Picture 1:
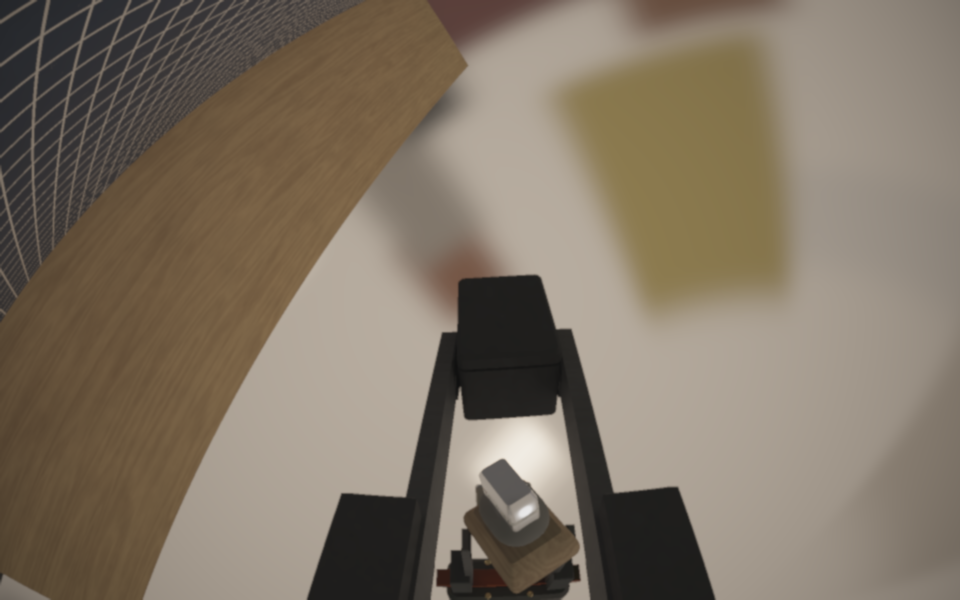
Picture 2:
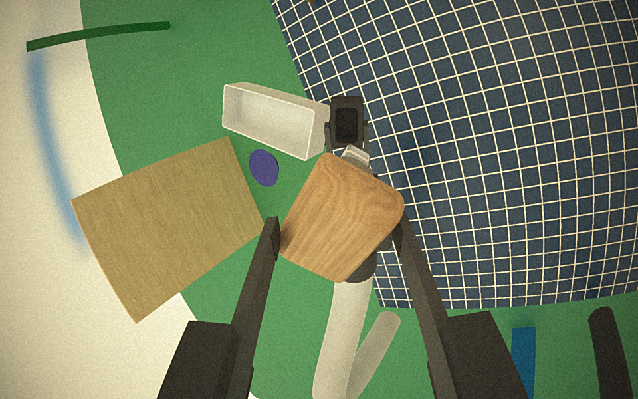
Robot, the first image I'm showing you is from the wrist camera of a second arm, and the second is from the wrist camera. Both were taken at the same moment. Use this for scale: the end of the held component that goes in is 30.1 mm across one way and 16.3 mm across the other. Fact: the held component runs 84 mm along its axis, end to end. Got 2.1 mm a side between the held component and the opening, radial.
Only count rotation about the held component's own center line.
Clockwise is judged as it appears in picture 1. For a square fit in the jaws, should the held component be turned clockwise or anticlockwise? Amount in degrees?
clockwise, 30 deg
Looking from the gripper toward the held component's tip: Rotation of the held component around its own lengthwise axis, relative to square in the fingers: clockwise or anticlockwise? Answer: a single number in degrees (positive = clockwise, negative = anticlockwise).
30
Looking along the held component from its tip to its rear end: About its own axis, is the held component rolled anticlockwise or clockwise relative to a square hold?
anticlockwise
